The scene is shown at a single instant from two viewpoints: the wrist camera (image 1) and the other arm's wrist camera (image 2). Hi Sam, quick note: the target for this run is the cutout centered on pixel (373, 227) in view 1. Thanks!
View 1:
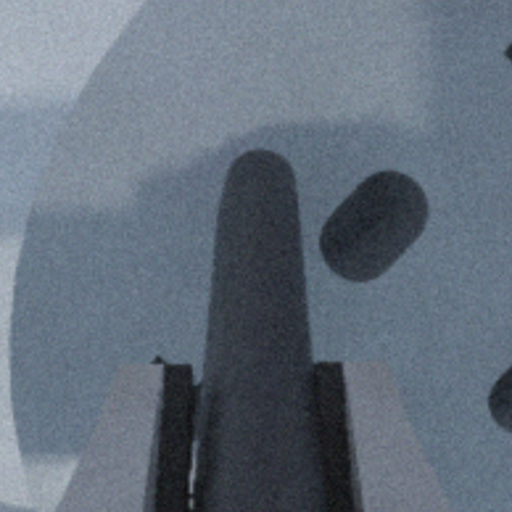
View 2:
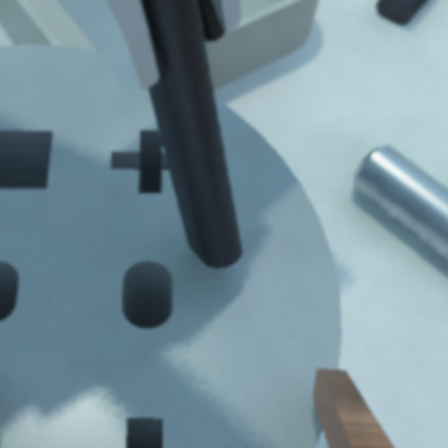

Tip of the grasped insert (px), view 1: [255, 203]
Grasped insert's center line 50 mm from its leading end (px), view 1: [254, 440]
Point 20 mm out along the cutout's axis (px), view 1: [394, 241]
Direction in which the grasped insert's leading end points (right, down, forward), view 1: [-0.02, -0.57, 0.82]
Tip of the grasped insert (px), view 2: [214, 245]
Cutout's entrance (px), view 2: [147, 294]
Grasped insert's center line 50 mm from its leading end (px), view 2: [166, 24]
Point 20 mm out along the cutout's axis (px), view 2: [147, 244]
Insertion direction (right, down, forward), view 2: [0.00, 0.48, 0.88]
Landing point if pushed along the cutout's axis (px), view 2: [212, 261]
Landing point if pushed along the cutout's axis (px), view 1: [256, 201]
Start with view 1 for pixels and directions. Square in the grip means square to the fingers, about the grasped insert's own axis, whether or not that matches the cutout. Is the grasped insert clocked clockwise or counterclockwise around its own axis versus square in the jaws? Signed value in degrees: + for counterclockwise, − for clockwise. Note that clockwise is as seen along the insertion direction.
-15
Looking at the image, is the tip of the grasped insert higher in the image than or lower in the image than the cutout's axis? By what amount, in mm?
Higher, 3.5 mm
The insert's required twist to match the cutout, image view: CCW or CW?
CW
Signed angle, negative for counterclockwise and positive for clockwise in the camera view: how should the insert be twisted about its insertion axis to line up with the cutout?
29°
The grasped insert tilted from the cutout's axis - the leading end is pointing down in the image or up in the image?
Up
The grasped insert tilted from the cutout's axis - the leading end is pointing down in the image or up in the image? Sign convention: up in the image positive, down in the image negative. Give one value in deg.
19
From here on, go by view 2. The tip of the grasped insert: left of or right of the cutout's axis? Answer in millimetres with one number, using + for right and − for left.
13.3
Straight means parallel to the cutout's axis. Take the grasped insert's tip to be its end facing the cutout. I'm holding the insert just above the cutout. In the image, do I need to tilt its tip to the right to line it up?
No
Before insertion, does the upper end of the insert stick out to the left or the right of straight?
left
